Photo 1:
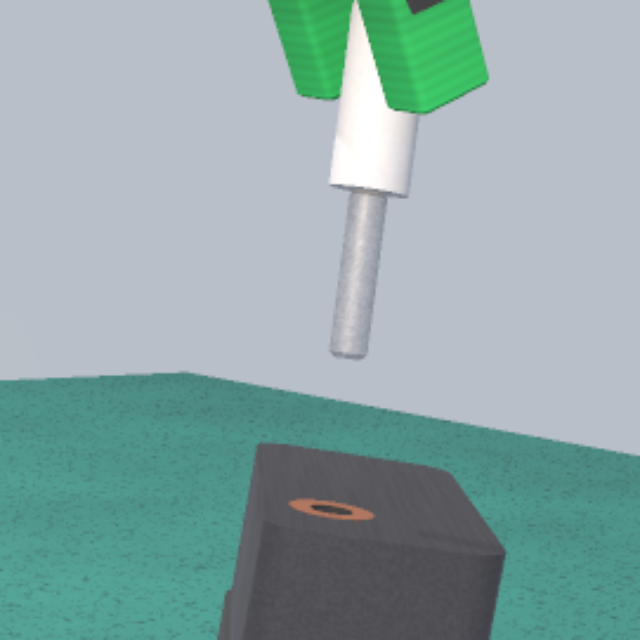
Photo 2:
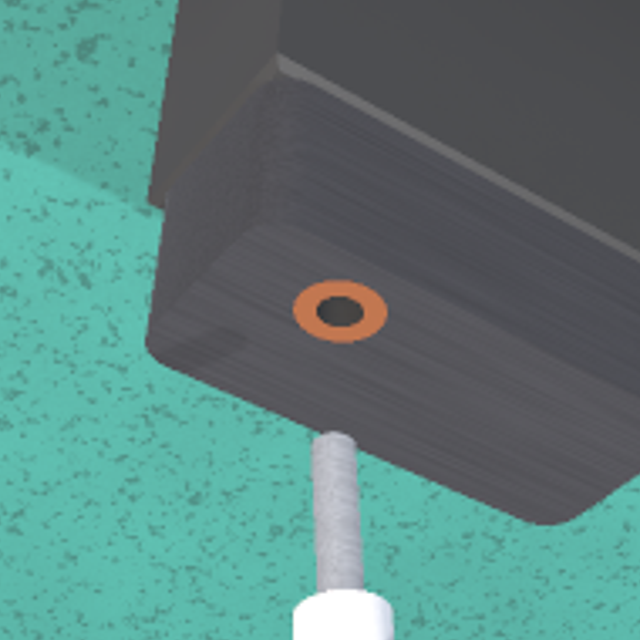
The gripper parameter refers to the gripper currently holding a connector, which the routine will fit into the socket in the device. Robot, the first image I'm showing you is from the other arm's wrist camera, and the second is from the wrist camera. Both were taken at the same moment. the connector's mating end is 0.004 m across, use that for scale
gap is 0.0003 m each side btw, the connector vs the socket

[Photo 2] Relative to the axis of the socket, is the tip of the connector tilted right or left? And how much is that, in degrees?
left, 5 degrees

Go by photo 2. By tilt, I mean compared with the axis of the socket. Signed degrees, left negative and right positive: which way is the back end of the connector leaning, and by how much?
+5°

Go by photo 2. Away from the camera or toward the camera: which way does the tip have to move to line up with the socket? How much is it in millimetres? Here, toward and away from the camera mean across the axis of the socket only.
away, 1 mm
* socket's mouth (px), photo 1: (331, 510)
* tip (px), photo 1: (347, 358)
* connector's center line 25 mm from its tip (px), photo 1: (377, 126)
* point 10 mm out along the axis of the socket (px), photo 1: (348, 419)
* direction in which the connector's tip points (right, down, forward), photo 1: [-0.13, 0.99, 0.01]
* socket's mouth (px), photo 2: (340, 311)
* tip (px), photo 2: (332, 440)
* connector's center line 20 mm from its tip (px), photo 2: (343, 636)
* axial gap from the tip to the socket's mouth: 17 mm
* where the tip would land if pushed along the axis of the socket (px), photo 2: (340, 301)
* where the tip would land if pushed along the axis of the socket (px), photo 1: (320, 509)
